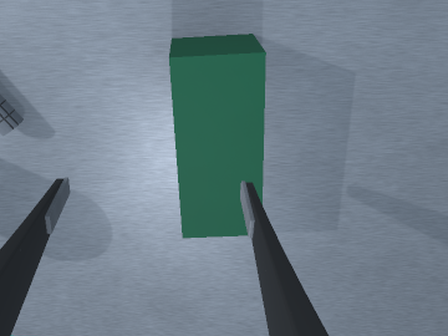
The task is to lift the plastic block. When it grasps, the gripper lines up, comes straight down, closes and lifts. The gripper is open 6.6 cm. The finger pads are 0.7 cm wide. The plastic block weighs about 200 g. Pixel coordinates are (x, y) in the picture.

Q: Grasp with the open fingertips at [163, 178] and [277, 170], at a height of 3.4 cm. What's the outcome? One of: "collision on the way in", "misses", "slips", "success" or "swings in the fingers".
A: success
